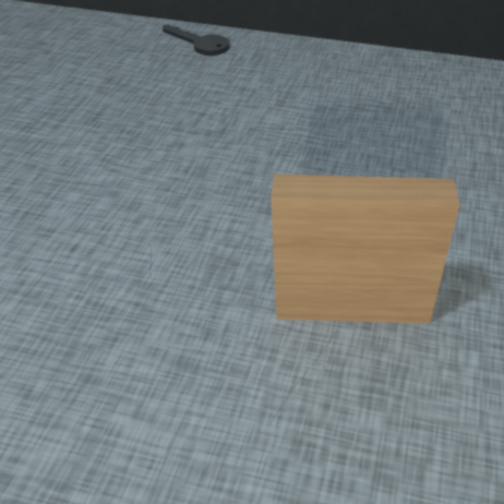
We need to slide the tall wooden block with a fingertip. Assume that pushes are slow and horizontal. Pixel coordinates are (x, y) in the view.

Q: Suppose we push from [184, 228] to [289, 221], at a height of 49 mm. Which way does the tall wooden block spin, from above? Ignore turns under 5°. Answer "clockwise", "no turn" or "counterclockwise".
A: no turn

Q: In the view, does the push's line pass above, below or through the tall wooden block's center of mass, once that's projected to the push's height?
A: Through it

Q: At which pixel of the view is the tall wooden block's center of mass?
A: [358, 254]
